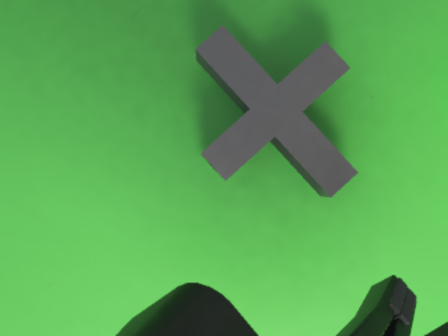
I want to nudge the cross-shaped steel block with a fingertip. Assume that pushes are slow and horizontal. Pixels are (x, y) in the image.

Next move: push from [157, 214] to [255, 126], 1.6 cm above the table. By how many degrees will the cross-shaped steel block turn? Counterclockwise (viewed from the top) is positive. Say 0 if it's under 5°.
0
